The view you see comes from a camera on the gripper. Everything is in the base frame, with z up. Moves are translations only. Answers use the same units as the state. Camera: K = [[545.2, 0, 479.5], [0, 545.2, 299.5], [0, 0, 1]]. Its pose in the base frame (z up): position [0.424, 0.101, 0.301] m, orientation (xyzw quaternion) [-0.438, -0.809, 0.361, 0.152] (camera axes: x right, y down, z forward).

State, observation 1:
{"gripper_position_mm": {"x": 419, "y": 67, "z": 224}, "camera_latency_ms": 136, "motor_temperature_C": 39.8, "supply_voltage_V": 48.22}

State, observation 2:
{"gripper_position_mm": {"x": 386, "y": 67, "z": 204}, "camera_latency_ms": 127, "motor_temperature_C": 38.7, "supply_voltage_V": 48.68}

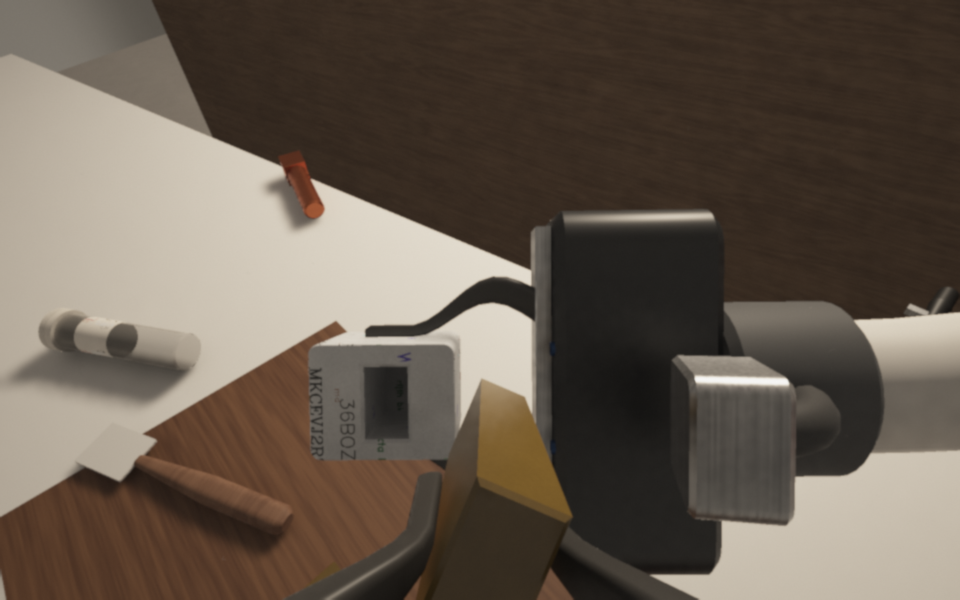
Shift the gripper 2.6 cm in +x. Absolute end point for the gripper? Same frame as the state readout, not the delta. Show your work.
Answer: Now at {"x": 386, "y": 67, "z": 204}
Move by {"x": 26, "y": 0, "z": 0}
x: 386 + 26 = 412
y: 67 + 0 = 67
z: 204 + 0 = 204
Answer: {"x": 412, "y": 67, "z": 204}

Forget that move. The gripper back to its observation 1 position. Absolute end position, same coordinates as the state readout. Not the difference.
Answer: {"x": 419, "y": 67, "z": 224}

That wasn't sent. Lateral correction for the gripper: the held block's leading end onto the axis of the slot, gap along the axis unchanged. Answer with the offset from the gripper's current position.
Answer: {"x": 20, "y": -28, "z": 2}
